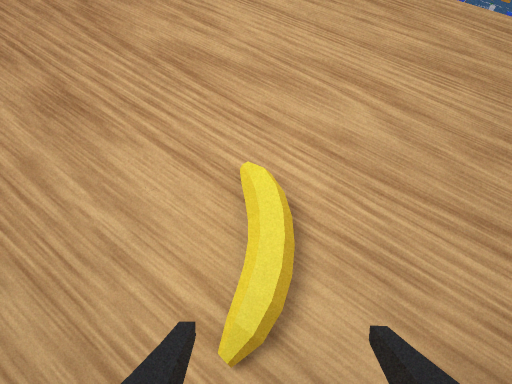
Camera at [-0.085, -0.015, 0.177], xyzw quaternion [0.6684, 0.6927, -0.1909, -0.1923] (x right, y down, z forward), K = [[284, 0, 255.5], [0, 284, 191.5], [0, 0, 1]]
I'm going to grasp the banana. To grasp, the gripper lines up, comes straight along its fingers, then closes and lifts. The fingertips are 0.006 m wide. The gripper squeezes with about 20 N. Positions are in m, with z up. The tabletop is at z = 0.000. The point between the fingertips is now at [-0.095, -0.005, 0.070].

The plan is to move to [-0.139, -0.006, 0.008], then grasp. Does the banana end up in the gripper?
Yes
